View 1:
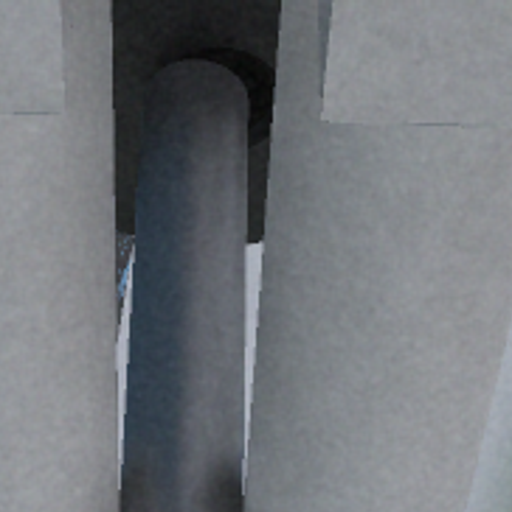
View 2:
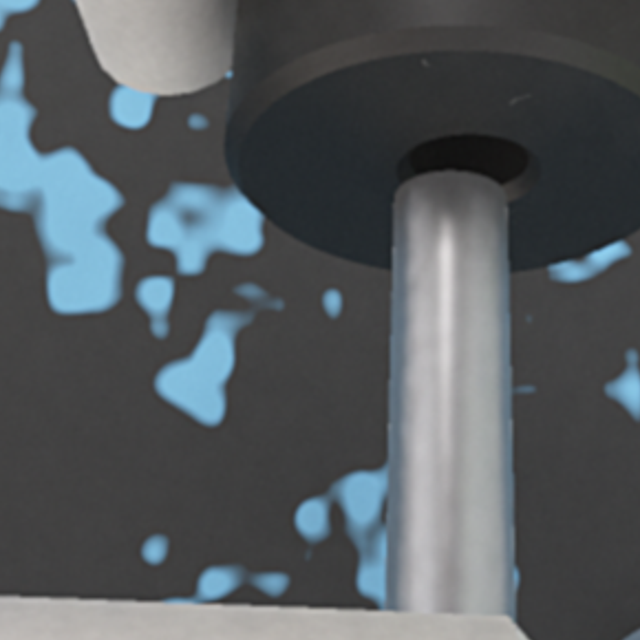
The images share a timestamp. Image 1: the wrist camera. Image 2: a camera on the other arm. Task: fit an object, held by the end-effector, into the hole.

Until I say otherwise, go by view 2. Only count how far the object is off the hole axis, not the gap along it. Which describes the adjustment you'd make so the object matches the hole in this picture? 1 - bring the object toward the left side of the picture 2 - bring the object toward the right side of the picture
2
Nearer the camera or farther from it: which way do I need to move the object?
Nearer the camera.
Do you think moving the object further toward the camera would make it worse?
No
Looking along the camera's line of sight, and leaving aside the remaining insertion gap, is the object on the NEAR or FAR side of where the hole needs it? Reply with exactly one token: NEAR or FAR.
FAR
